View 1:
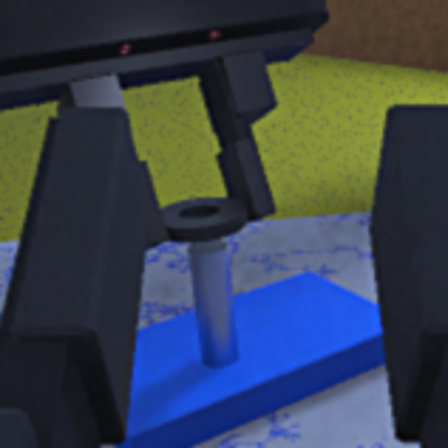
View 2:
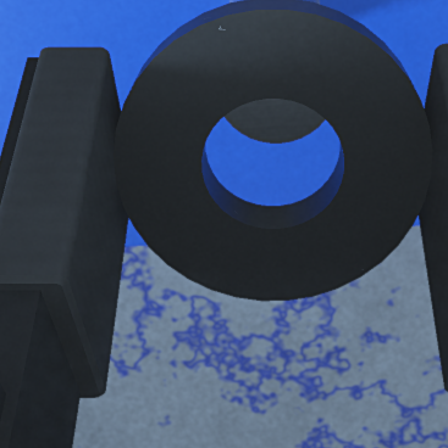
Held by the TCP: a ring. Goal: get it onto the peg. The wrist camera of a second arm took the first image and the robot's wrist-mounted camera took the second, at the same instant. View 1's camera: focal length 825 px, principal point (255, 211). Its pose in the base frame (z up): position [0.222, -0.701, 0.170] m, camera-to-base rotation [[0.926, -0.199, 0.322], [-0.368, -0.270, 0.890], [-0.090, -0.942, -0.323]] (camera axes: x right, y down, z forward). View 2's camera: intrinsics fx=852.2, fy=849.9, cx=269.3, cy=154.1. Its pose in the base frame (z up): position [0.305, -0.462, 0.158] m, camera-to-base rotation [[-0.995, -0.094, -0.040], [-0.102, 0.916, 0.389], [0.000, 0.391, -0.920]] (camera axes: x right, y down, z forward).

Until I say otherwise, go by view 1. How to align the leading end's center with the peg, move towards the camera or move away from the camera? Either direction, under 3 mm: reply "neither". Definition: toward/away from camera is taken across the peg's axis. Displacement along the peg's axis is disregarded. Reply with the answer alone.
towards
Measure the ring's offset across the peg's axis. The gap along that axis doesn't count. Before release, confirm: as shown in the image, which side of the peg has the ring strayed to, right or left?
Left
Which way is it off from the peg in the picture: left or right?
Left
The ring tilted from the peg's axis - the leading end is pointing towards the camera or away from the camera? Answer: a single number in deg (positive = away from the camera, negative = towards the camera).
0
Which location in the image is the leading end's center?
(200, 226)
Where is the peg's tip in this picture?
(207, 246)
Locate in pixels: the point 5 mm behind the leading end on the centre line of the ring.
(199, 213)
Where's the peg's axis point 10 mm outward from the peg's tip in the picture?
(204, 221)
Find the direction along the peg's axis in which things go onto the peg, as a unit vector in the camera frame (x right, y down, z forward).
[0.09, 0.94, 0.32]
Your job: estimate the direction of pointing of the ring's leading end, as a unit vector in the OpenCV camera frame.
[0.09, 0.94, 0.32]
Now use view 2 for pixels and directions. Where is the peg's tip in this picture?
(276, 86)
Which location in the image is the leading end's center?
(272, 145)
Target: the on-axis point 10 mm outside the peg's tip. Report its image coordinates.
(276, 116)
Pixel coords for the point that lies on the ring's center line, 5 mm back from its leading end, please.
(272, 163)
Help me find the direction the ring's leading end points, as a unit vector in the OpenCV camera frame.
[0.00, -0.39, 0.92]
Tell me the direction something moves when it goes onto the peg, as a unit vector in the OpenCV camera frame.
[0.00, -0.39, 0.92]
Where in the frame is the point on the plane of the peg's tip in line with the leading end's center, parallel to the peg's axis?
(272, 125)
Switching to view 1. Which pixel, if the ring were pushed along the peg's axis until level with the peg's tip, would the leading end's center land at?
(202, 242)
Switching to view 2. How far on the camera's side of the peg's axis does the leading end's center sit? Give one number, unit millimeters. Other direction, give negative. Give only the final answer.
-5
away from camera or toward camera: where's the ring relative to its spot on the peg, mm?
away from camera, 5 mm
